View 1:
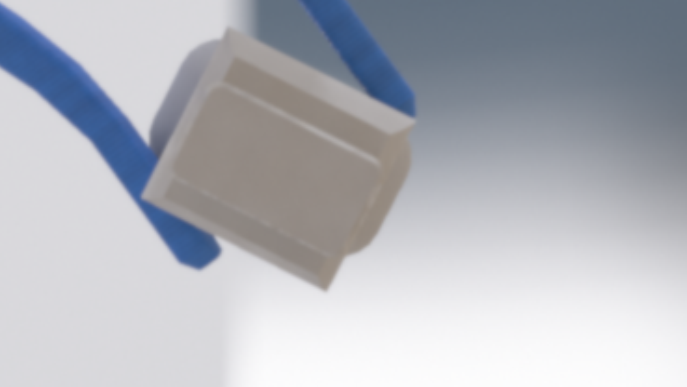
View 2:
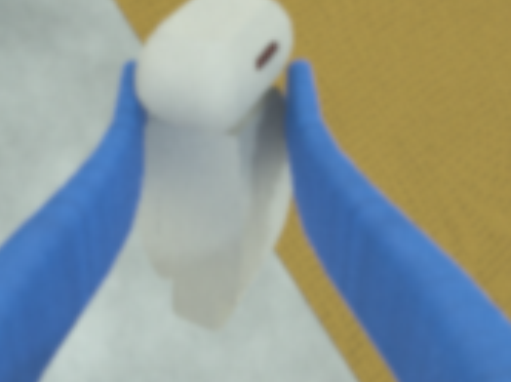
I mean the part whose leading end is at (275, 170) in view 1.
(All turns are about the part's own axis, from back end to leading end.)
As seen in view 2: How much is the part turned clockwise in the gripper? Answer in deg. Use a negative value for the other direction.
27

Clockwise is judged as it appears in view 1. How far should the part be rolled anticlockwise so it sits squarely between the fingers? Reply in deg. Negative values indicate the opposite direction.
-27

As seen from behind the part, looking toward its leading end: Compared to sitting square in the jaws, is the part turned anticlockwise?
No
